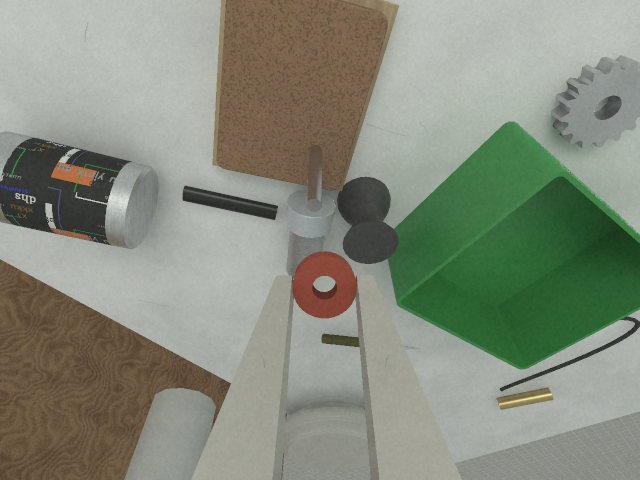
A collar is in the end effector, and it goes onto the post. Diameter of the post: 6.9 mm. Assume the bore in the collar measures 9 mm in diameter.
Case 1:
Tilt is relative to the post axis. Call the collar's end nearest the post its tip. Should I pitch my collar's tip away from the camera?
No.
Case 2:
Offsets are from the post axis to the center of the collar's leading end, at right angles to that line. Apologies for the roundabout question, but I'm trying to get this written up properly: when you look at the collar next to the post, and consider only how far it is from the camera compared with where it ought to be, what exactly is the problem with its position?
It's too far from the camera
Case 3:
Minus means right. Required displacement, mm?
4.4 mm
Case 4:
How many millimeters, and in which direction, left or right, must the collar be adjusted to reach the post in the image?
4.4 mm, left
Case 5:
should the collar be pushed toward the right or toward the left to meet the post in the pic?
toward the left
